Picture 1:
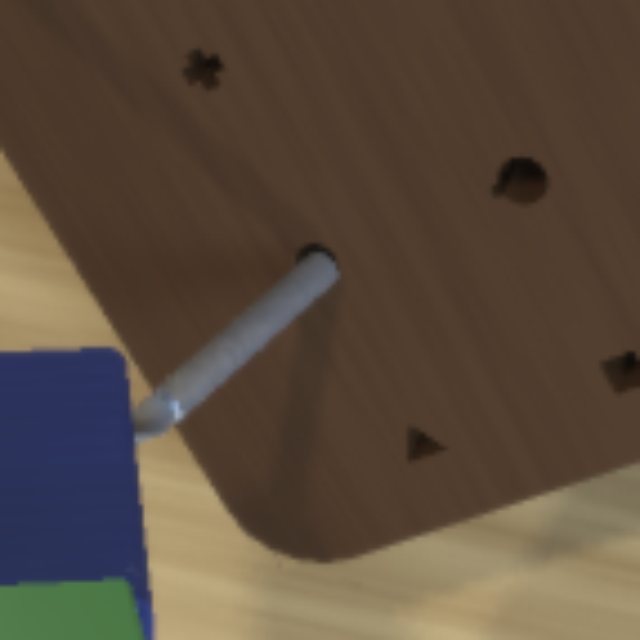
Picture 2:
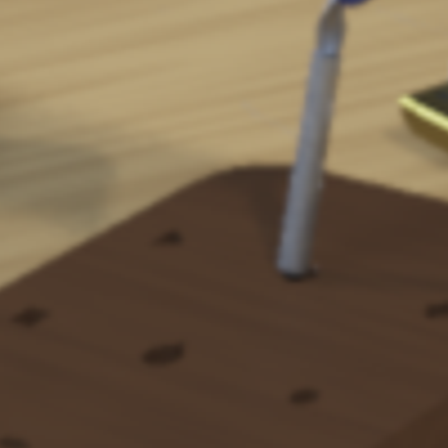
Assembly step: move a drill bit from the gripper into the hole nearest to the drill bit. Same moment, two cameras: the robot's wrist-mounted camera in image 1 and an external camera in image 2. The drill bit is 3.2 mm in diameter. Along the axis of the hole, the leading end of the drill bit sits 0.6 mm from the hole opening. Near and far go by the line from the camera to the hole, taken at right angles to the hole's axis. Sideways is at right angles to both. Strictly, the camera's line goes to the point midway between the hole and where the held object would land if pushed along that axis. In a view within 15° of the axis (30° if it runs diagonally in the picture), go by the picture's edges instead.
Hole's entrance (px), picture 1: [316, 264]
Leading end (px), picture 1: [323, 266]
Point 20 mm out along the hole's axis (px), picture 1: [253, 383]
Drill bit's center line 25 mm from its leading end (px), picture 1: [152, 417]
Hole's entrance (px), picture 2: [300, 273]
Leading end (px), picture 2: [292, 271]
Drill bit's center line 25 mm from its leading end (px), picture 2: [329, 39]
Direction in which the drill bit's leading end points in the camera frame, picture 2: [-0.17, 0.97, 0.16]
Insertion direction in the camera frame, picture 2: [0.10, 0.93, 0.36]
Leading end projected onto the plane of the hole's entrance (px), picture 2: [293, 276]
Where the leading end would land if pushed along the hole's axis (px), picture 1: [325, 263]
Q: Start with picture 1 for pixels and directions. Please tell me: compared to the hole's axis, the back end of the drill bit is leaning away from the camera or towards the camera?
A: Away
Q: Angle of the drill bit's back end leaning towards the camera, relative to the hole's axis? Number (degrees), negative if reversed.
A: -12.5
